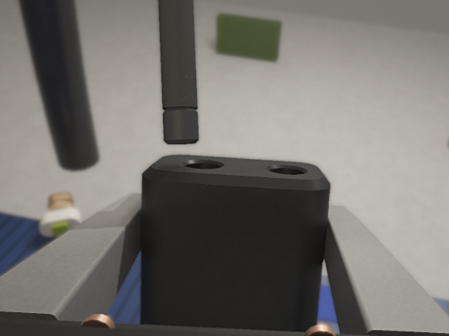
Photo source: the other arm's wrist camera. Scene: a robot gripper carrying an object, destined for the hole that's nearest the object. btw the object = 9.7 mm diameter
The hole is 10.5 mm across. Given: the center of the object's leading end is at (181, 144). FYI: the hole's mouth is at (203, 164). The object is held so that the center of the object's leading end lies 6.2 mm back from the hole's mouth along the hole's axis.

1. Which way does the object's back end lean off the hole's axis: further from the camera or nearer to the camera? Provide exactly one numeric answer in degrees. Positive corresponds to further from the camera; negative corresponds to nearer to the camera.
14
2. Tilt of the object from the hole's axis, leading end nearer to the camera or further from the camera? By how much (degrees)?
Nearer, 14 deg
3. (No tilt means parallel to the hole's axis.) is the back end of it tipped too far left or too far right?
left
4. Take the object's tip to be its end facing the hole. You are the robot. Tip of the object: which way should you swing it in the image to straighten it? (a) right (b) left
b
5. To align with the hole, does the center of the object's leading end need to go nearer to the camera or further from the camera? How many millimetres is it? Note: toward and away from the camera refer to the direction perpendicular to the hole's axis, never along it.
Further, 3 mm
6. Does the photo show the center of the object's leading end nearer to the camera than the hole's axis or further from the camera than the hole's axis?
Nearer
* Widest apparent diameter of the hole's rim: 37 px
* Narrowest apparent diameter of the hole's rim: 8 px
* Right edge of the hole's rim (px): (221, 164)
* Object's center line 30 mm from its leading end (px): (177, 35)
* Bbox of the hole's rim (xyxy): [184, 160, 221, 168]
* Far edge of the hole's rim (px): (202, 160)
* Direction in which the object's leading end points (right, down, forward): [0.05, 1.00, -0.04]
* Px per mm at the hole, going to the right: 3.5
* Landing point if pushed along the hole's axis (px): (181, 166)
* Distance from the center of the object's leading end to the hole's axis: 7 mm
